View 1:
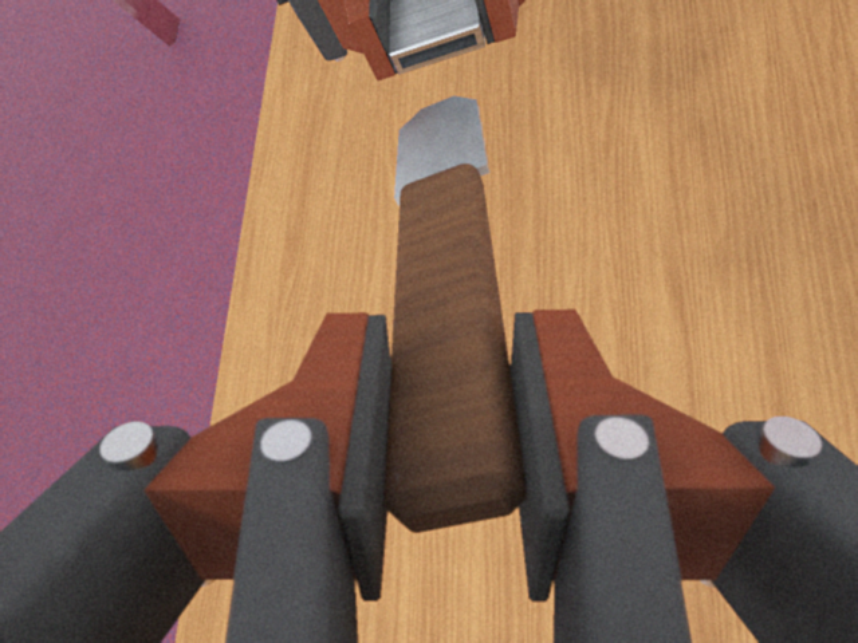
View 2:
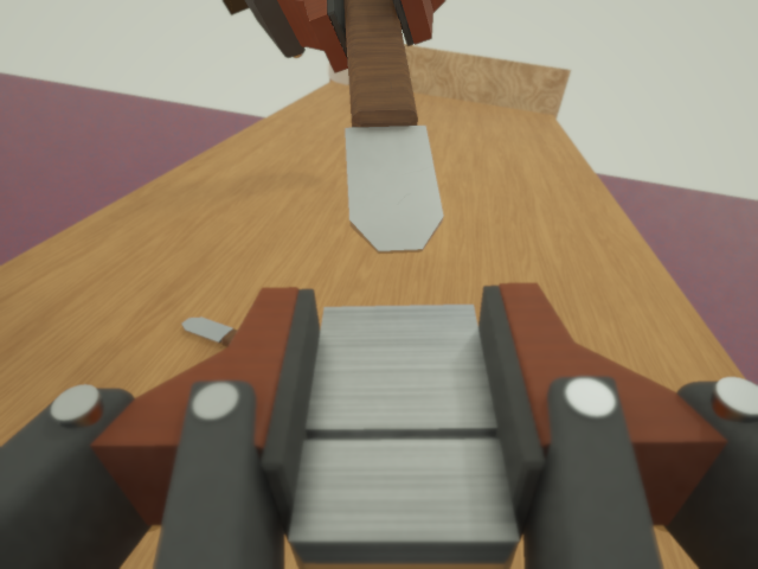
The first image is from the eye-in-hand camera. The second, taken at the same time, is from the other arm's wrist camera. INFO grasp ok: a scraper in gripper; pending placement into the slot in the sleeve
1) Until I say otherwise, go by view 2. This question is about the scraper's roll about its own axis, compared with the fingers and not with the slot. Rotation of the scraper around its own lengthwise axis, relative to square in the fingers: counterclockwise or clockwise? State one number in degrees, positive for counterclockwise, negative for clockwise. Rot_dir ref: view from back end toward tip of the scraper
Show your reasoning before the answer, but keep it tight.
Across its tip, its midline runs from (378, 252) to (422, 250)
Square in the fingers, that would run from (379, 257) to (421, 245)
So it's rolled about 20° counterclockwise
Final answer: 20
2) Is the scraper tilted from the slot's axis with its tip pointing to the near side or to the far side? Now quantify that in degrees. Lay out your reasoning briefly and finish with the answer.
Tip at (400, 251)
50 mm back along its center line: (381, 97)
If it were straight, that would be at (397, 144)
The difference has a component of 50.4 px to the near side
At about 3.73 px/mm, that's 50.4 / 3.73 = 13.5 mm
Its back end leans asin(13.5 / 50) = 16° that way, so its tip points to the far side
Final answer: Far side, 16°
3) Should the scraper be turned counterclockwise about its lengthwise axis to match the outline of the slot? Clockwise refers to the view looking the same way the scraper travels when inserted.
No
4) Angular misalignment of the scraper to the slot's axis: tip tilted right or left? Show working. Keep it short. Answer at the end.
Tip at (400, 251)
50 mm back along its center line: (381, 97)
If it were straight, that would be at (397, 144)
The difference has a component of 14.5 px left
At about 3.81 px/mm, that's 14.5 / 3.81 = 3.8 mm
Its back end leans asin(3.8 / 50) = 4° that way, so its tip points right
Final answer: Right
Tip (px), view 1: (437, 104)
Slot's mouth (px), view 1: (437, 51)
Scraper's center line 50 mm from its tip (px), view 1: (443, 224)
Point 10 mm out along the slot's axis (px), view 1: (438, 77)
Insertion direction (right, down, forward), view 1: [-0.02, -0.87, 0.49]
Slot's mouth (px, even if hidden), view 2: (398, 319)
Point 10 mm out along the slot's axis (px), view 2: (397, 280)
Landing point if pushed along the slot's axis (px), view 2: (402, 319)
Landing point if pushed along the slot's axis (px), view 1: (435, 52)
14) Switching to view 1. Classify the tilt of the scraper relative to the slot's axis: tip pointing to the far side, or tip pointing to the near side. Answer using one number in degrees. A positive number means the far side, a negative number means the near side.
16
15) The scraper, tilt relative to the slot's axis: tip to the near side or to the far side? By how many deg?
Far side, 16°
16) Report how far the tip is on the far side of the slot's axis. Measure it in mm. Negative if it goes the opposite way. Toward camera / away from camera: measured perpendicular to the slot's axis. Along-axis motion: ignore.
0.3
